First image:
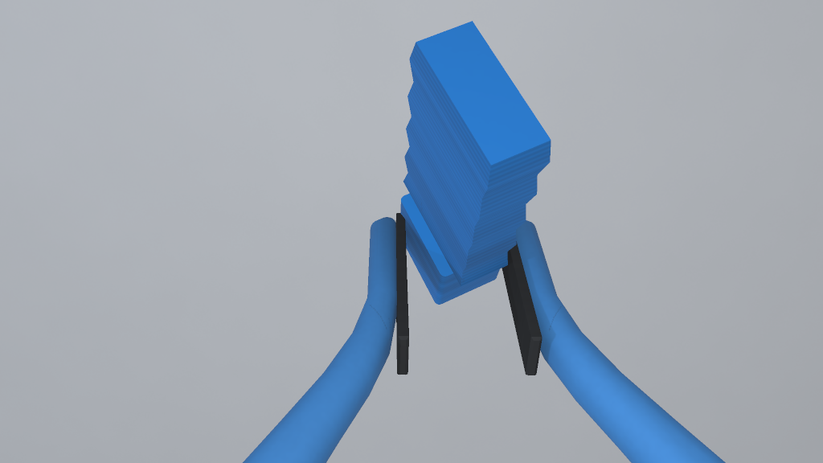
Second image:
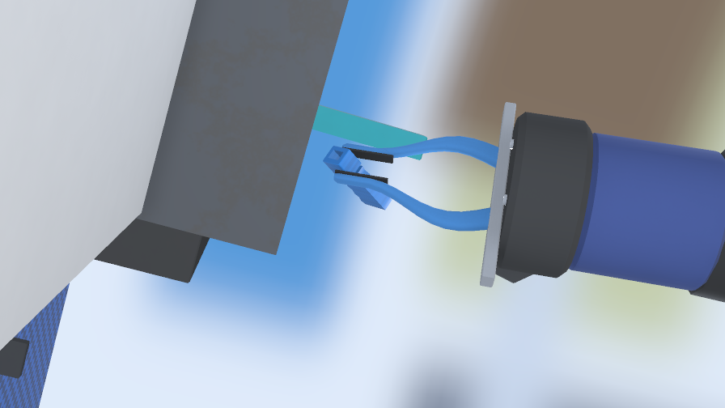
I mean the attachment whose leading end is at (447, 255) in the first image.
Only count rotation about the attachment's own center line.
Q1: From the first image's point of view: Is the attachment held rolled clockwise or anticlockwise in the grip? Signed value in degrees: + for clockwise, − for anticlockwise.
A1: -26
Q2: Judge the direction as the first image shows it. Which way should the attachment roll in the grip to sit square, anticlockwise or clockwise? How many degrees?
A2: Clockwise, 26 degrees
